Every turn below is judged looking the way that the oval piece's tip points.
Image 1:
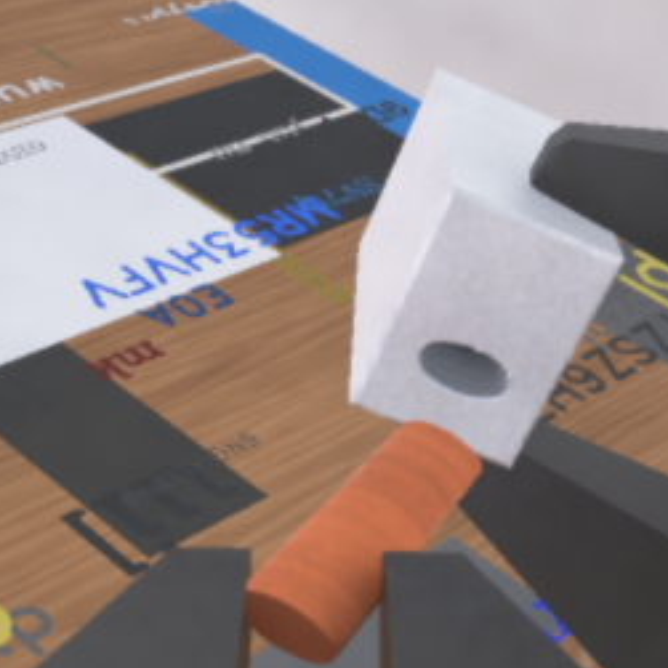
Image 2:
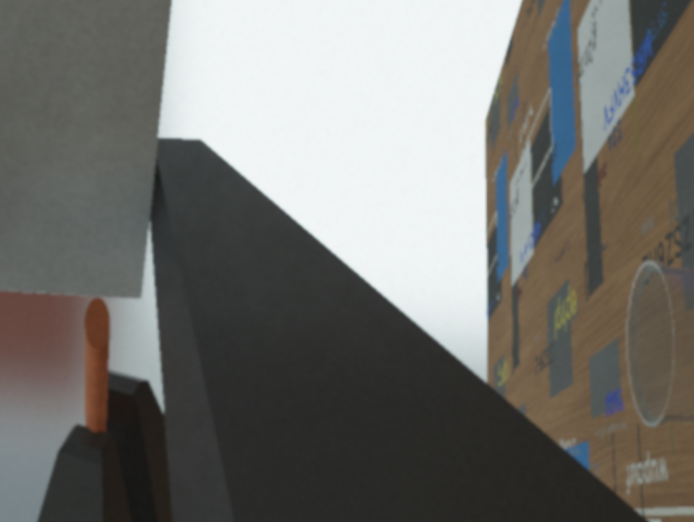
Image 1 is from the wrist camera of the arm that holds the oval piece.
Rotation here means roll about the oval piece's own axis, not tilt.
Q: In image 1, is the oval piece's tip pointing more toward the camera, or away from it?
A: away

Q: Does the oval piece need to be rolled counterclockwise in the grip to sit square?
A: yes

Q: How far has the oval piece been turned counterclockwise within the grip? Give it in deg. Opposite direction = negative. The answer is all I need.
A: -24.4
